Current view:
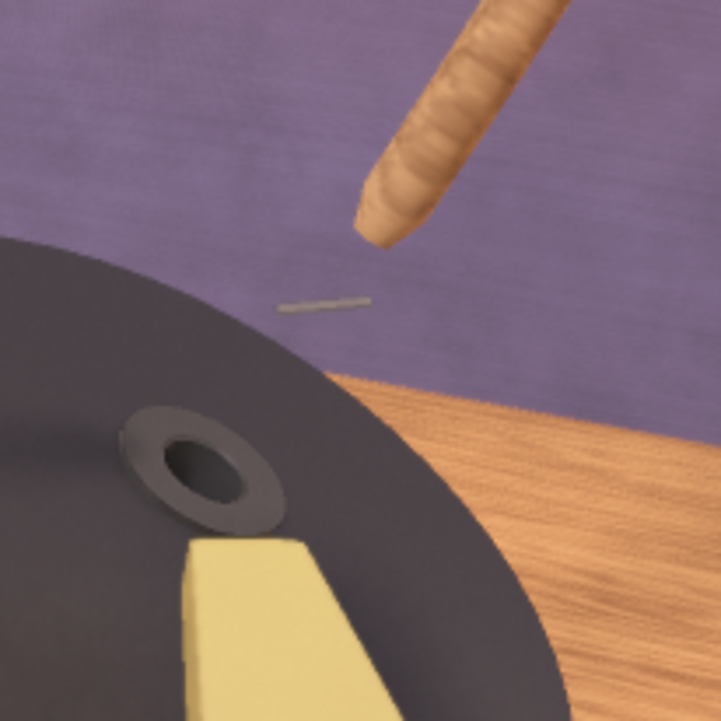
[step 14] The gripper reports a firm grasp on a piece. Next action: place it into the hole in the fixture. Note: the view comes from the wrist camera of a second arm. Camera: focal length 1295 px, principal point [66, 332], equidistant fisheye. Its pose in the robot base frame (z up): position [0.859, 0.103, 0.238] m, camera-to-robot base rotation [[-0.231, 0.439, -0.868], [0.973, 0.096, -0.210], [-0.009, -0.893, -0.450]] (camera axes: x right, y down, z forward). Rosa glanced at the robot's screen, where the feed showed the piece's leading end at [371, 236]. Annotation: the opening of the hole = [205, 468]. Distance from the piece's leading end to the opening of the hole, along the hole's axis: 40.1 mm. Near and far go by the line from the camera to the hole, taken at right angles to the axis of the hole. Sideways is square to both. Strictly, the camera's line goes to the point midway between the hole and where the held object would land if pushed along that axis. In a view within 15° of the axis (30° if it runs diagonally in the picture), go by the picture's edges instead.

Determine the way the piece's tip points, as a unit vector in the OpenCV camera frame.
[-0.47, 0.78, 0.42]
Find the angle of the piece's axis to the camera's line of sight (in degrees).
76.2 degrees
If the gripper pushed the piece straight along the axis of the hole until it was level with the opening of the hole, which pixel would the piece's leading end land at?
[240, 439]
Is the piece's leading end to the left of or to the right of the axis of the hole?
Right
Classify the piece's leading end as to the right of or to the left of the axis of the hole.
Right
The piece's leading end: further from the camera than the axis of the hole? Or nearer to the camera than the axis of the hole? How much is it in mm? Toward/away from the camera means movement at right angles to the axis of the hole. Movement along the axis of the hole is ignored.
Further, 12.9 mm
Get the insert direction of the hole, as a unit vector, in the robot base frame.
[0.00, -0.43, -0.90]
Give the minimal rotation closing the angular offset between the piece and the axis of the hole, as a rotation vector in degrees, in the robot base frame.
[2, 4, -2]
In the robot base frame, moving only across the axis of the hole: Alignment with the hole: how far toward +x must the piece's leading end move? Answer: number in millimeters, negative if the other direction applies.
12.3
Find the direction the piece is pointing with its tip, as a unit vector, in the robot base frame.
[0.09, -0.47, -0.88]
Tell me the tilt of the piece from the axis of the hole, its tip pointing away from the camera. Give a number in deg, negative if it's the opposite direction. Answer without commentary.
-5.3
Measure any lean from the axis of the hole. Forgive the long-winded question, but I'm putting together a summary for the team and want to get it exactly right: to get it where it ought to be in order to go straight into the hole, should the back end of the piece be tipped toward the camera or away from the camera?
Toward
